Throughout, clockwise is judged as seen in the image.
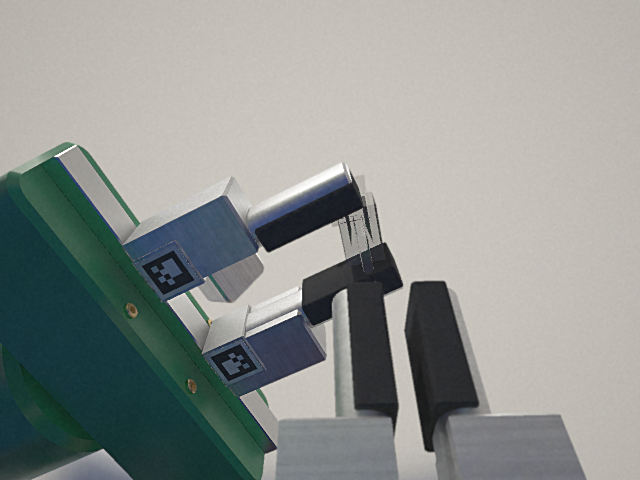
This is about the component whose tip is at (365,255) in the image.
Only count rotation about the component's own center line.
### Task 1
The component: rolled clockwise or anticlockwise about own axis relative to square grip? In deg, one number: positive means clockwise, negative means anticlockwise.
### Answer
15
